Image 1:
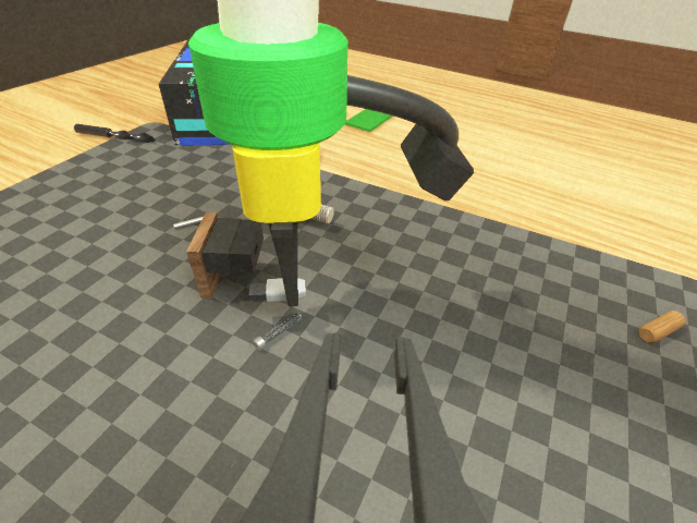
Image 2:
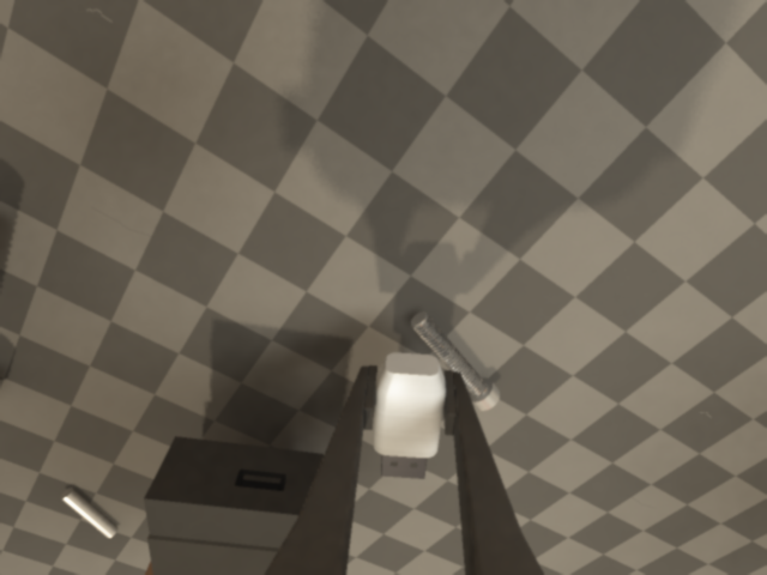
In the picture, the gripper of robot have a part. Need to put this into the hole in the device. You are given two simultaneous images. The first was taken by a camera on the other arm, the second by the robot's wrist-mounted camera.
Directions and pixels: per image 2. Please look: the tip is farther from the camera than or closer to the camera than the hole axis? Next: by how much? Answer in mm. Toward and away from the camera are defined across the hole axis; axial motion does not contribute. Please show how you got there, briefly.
Image 2: tip at (402, 471), hole at (261, 480)
Image 1: tip at (249, 291), hole at (256, 250)
Let g be the gap along the axis, d the offset away from image 2's camera, and s the offset to the right in image 2
s ≈ 37.0 mm
In image 2 it looks 0.2 mm out along the axis: 0.58 g + 0.79 d - 0.19 s = 0.2
In image 1 it looks -3.2 mm out along the axis: 0.98 g + 0.14 d - 0.17 s = -3.2
Solving: g = 2.1 mm, d = 7.6 mm
Answer: Farther, 7.6 mm

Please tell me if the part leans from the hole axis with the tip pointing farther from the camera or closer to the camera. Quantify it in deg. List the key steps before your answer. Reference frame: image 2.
Tip at (402, 471)
30 mm back along its center line: (409, 391)
If it were straight, that would be at (425, 392)
The difference has a component of 1.2 px closer to the camera
At about 2.91 px/mm, that's 1.2 / 2.91 = 0.4 mm
Its tail end leans asin(0.4 / 30) = 1° that way, so its tip points farther from the camera
Answer: Farther, 1°

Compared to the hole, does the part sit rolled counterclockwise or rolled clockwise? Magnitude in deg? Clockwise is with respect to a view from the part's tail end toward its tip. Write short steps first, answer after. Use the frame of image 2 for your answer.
Across its tip, its midline runs from (381, 469) to (424, 472)
Matched to the hole, that would run from (381, 470) to (424, 471)
So it's rolled about 2° clockwise
Answer: Clockwise, 2°

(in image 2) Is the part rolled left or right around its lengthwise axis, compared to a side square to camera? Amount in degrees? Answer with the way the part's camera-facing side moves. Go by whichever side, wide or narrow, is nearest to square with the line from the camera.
Right, 3°

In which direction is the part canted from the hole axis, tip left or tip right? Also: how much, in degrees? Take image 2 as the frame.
Right, 7°

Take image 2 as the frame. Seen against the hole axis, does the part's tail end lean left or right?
Left
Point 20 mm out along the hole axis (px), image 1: (282, 251)
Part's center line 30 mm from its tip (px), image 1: (292, 289)
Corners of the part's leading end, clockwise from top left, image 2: (381, 462), (424, 465), (424, 479), (380, 476)
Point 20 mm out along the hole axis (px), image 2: (263, 427)
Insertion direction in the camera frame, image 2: [-0.17, 0.84, 0.51]
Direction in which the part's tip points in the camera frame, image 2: [-0.04, 0.85, 0.52]
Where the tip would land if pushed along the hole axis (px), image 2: (401, 475)
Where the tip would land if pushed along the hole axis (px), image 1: (246, 291)

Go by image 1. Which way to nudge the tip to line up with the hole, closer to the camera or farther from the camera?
Farther

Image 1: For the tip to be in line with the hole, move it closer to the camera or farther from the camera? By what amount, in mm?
Farther, 22.5 mm

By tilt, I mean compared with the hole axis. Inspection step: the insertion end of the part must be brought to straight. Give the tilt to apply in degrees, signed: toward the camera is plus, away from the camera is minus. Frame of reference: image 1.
-5°
